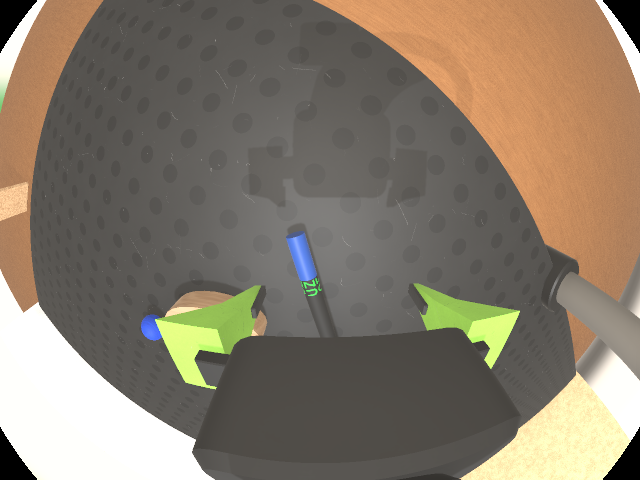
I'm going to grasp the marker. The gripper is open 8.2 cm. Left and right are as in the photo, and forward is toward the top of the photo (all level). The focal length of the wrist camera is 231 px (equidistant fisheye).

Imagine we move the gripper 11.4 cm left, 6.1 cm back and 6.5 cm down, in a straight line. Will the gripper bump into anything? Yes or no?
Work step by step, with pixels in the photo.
Path of the gripper's tip: (338, 290) to (215, 305)
Height above the table: 7.9 cm to 1.4 cm
After 11.8 cm, a finger hits the oval block at (189, 306).
Answer: Yes

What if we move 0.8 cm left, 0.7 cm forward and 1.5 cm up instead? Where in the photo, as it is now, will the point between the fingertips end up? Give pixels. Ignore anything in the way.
(324, 294)

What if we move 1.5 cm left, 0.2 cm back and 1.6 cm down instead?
(312, 280)

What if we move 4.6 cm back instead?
(335, 348)

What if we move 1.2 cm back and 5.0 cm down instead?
(333, 270)
